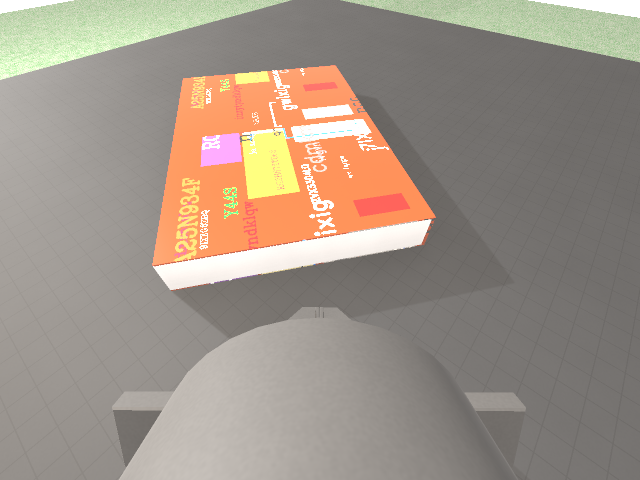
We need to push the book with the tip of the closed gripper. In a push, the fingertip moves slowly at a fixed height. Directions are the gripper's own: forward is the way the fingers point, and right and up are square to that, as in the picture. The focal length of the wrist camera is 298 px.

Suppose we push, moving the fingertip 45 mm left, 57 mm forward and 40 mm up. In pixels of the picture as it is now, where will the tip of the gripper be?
[244, 207]

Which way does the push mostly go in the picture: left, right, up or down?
up

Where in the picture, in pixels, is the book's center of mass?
[278, 144]

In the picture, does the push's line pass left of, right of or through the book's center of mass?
Left of it

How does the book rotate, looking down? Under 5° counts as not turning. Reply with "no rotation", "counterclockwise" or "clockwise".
clockwise

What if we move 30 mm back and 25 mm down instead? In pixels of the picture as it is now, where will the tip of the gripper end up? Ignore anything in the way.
[319, 413]

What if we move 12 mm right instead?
[346, 314]
